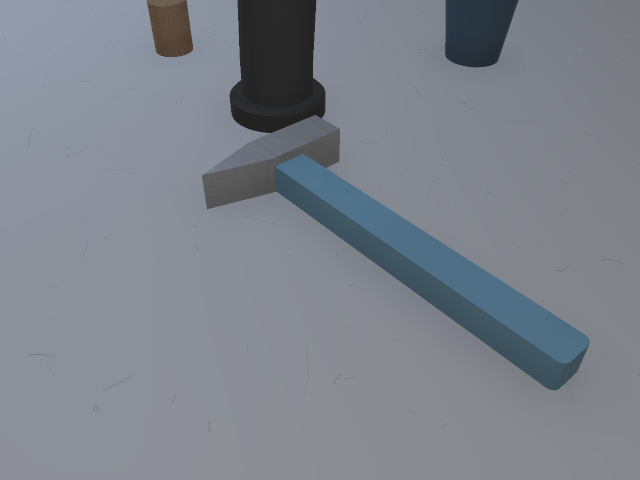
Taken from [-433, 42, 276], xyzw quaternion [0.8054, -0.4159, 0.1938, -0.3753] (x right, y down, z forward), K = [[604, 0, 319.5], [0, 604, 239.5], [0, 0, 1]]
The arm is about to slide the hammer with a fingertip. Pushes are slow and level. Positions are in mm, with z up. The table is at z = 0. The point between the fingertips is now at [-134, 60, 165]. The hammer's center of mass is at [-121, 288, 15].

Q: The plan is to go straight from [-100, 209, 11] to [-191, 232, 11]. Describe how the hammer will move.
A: It slides, and turns clockwise by about 45° (seen from above).
